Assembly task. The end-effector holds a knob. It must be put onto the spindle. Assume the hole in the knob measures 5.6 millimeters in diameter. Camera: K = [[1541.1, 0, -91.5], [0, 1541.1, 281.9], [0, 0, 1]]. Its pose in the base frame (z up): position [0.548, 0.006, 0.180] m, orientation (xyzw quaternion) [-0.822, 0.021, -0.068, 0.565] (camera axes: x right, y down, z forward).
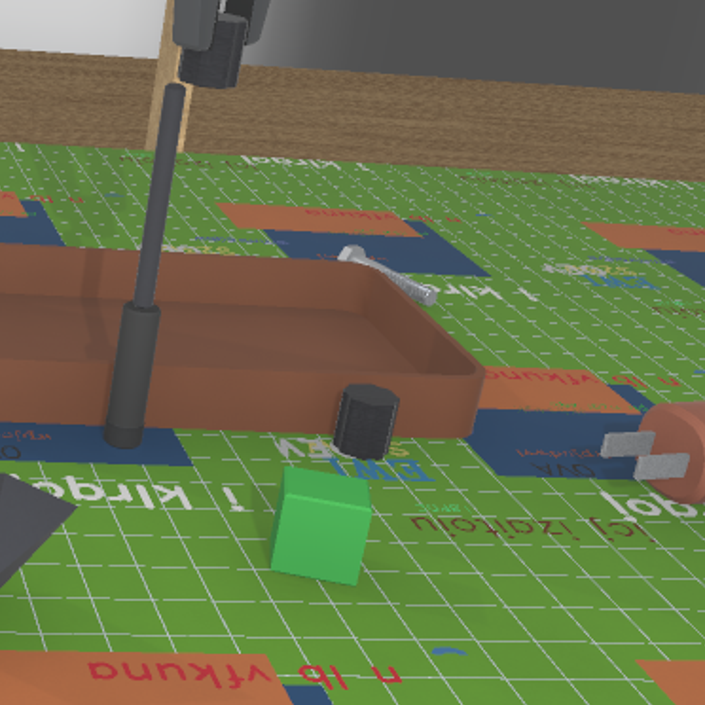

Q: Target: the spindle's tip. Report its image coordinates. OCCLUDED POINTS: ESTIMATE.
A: x=176, y=84
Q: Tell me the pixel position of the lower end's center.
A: x=206, y=82
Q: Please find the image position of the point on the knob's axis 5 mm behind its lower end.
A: x=209, y=62
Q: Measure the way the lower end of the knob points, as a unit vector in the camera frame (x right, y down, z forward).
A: [-0.11, 0.94, 0.33]
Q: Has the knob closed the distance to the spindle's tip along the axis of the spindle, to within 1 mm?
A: Yes
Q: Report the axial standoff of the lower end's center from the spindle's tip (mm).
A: 0.9
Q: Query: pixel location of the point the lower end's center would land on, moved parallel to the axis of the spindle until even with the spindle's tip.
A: x=205, y=85
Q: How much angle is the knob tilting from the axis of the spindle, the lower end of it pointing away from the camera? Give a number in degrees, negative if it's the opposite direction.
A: -2
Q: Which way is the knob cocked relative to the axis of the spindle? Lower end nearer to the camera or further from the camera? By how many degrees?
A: 2° nearer
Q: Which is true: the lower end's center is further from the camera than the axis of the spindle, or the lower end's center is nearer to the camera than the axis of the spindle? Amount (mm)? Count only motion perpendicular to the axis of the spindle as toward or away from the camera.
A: 2.8 mm further
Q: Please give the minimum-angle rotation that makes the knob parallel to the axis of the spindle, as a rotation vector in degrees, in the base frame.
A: [1, -1, 0]
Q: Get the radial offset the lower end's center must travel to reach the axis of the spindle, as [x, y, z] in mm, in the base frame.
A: [-7.7, -0.4, 0.0]
